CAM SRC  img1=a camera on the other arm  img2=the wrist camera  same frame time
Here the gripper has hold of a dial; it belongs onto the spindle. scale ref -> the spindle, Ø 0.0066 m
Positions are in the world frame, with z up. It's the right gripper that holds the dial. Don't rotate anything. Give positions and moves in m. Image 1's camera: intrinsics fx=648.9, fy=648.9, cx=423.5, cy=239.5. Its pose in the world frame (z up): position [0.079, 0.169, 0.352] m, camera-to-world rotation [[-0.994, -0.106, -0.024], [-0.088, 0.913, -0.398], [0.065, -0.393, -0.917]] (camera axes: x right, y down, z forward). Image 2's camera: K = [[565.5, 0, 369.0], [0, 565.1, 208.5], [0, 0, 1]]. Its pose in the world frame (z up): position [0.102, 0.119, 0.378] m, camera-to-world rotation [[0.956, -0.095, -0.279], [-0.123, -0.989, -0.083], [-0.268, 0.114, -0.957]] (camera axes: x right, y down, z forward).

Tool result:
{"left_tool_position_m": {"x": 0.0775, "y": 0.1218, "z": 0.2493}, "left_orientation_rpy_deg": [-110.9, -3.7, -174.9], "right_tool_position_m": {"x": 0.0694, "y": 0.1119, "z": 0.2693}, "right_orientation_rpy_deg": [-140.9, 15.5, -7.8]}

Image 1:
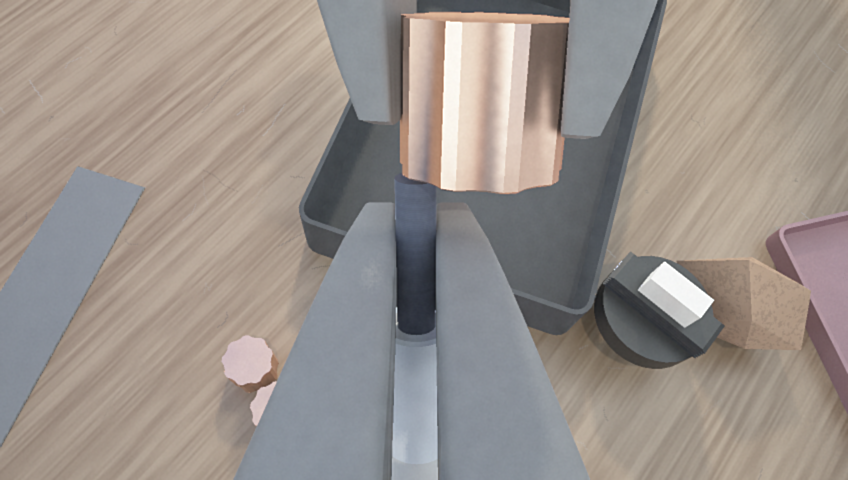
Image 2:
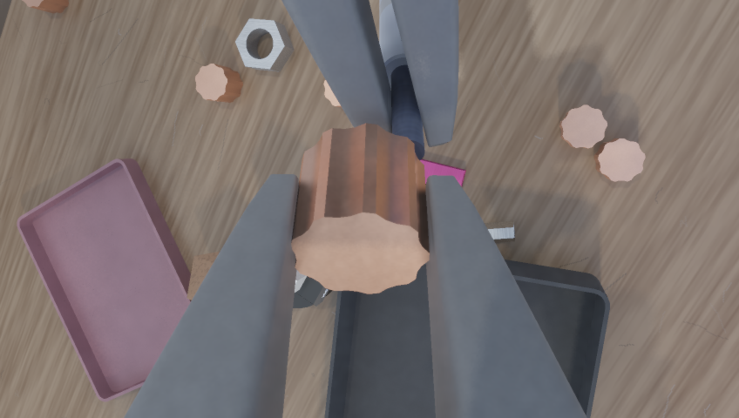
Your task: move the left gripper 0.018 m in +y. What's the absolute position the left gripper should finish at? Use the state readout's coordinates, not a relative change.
{"x": 0.0775, "y": 0.1398, "z": 0.2493}
